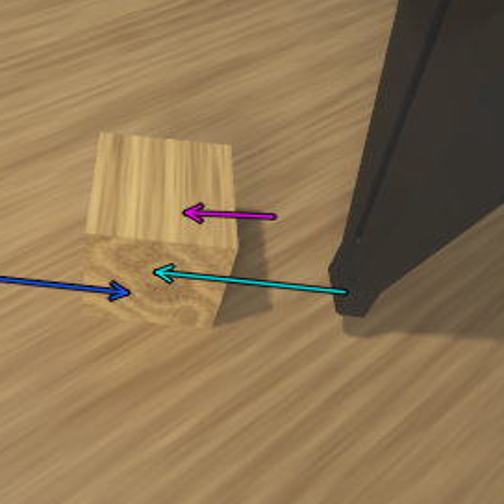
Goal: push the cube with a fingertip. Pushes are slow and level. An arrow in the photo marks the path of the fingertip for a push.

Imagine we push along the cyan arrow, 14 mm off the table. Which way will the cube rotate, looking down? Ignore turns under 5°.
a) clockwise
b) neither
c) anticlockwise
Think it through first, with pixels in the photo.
The push goes from [345, 292] to [156, 272].
In the photo, it goes mostly left.
The center of mass is at [156, 230]. Projected to the push's height, it's at [154, 239].
The push's line passes below the center of mass.
Pushing left, below the center of mass, turns it clockwise.
Answer: a
